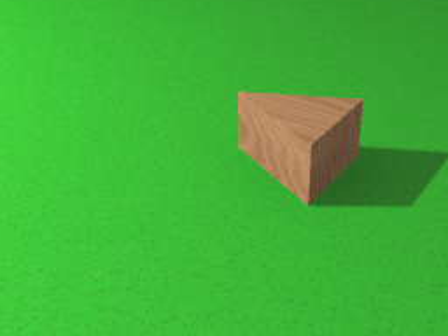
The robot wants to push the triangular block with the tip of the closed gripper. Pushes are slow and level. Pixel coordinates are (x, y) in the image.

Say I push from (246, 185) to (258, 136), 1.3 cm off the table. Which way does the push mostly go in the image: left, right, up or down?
up

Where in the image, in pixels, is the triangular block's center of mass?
(302, 140)

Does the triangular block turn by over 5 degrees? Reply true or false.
true
